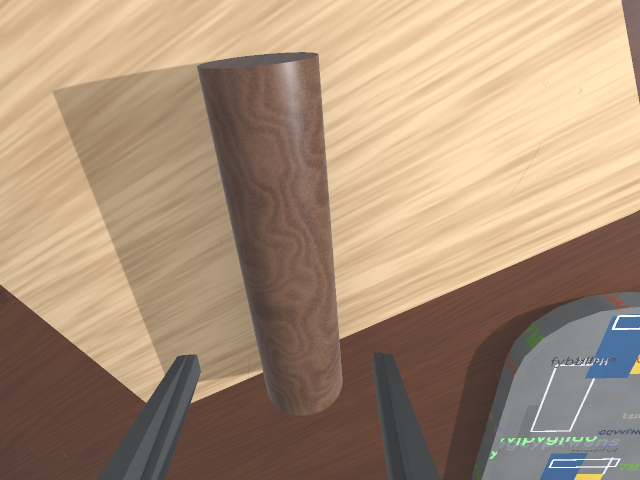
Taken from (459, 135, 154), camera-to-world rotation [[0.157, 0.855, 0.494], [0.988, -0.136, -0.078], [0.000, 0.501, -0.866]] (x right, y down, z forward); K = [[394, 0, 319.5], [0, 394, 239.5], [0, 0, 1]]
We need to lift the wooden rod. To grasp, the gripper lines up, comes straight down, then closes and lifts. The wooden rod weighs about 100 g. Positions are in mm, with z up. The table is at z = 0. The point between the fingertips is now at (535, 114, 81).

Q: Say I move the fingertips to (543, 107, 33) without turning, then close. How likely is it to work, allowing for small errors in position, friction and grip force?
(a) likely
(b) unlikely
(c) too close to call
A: b
